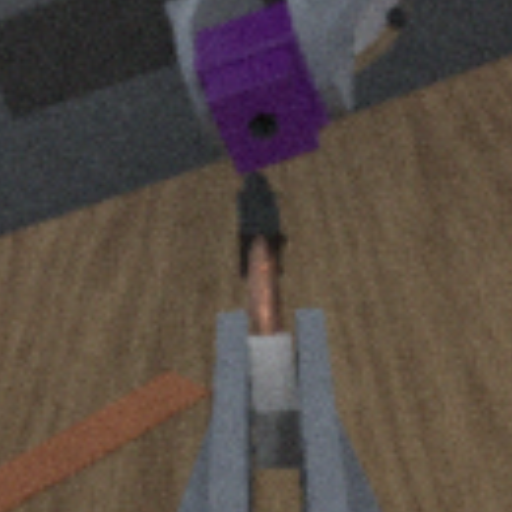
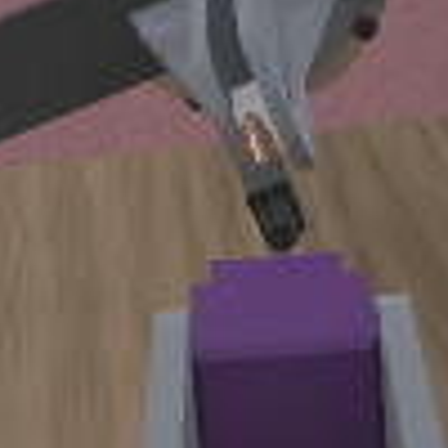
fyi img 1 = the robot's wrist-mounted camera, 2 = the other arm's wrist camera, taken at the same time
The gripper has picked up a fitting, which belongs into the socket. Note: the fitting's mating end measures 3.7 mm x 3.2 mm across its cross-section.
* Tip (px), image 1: [254, 183]
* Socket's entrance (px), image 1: [263, 126]
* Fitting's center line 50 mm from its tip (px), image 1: [276, 430]
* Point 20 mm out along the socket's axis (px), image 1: [265, 195]
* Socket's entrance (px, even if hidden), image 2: [279, 316]
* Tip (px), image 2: [281, 238]
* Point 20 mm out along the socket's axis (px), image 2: [272, 241]
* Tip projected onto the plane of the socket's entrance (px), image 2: [289, 305]
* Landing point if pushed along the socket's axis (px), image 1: [253, 122]
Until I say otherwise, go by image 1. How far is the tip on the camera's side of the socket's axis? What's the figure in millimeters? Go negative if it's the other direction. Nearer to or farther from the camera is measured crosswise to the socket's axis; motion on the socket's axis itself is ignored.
0.6
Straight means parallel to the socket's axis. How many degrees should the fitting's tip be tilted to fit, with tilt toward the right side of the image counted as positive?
1.7°
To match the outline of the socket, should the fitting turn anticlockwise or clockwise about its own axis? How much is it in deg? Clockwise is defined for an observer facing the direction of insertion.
Unclear from this view: somewhere between 13.0 degrees anticlockwise and 42.0 degrees anticlockwise. I'd look again from closer, or from another side.
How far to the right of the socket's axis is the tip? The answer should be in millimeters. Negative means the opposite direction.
-1.2
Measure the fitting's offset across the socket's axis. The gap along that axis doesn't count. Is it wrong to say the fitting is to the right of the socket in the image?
Yes
